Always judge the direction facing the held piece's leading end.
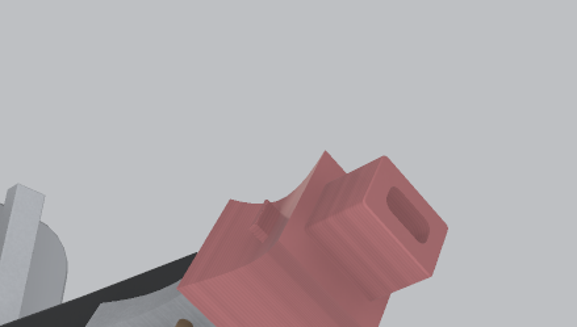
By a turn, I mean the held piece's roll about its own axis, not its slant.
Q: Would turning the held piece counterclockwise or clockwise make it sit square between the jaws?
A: Counterclockwise
